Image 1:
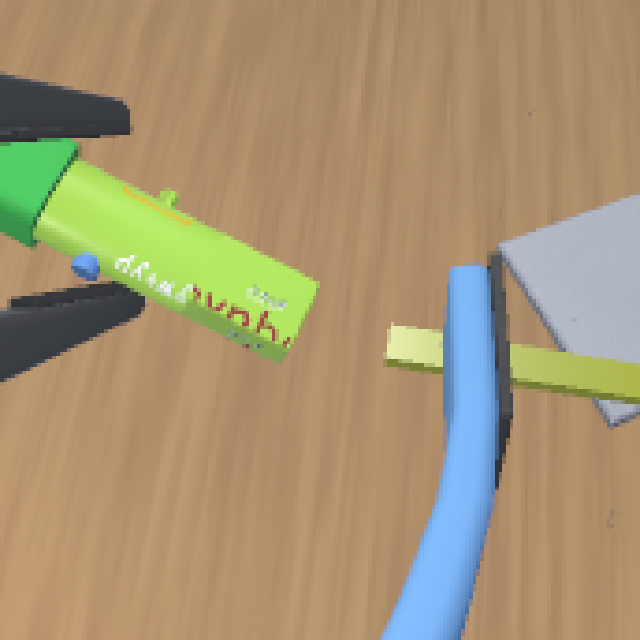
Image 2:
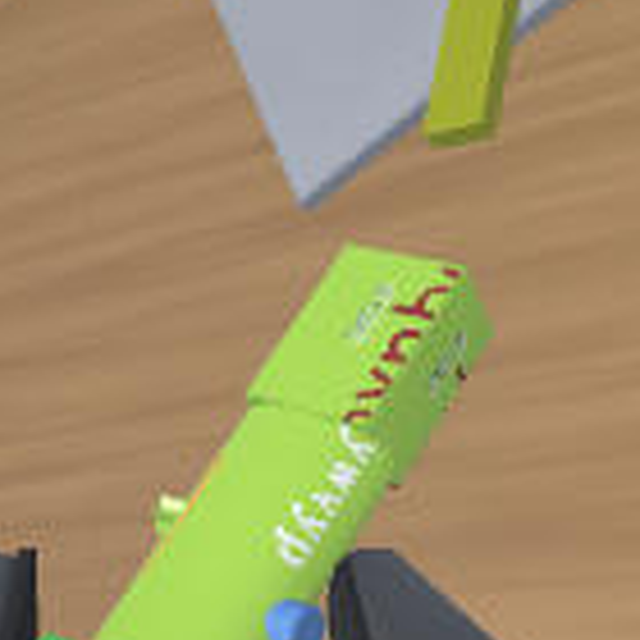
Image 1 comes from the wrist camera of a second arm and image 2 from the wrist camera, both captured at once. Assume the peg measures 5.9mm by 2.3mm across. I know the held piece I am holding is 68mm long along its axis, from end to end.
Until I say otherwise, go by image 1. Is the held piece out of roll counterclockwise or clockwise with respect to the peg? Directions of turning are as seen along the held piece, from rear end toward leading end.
clockwise
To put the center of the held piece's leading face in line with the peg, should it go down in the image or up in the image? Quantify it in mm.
down, 1 mm
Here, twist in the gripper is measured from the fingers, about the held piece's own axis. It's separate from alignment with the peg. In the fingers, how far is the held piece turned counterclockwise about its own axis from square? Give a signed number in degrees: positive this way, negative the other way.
27
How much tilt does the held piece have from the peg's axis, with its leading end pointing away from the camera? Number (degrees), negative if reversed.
9
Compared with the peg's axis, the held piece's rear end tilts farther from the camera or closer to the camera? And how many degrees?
closer, 9°
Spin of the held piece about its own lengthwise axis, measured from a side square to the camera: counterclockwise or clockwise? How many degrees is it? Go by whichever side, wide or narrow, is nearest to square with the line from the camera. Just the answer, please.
counterclockwise, 21°
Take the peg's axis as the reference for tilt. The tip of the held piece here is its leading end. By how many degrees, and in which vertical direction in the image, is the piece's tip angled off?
18° down
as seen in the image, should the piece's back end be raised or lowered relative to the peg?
it should be lowered.
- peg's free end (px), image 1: (387, 344)
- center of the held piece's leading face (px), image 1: (299, 324)
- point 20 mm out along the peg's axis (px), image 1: (255, 323)
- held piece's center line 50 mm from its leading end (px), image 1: (9, 172)
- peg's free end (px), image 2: (458, 136)
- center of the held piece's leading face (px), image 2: (420, 287)
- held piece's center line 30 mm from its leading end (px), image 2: (232, 578)
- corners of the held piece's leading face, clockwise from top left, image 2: (345, 241), (469, 264), (496, 334), (376, 308)
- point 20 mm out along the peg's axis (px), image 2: (416, 352)
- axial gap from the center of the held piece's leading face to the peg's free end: 14 mm
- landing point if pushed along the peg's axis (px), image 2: (448, 145)
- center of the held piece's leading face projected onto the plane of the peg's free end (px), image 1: (388, 339)
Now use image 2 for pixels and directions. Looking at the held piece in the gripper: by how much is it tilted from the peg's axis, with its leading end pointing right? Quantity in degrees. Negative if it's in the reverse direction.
19
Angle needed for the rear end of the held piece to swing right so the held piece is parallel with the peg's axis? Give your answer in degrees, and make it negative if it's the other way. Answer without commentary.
19
